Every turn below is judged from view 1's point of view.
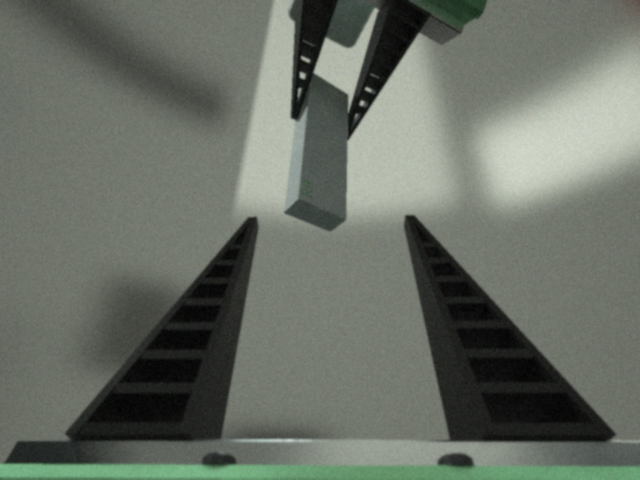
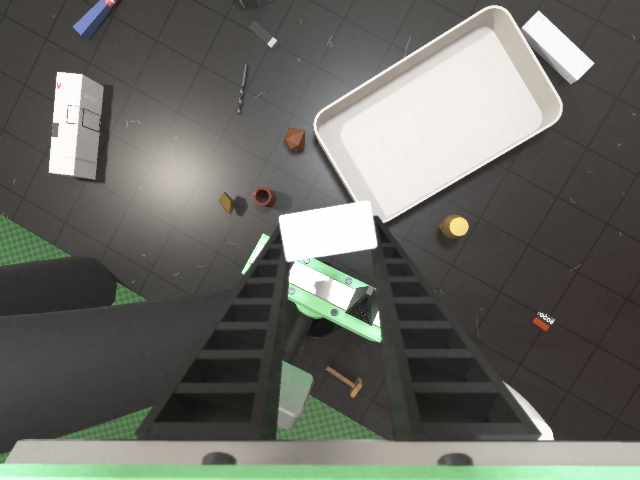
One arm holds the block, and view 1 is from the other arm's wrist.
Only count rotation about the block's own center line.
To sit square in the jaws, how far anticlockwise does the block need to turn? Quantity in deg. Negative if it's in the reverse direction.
+9
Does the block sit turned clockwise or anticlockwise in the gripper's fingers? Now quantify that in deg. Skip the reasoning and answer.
Clockwise, 9°
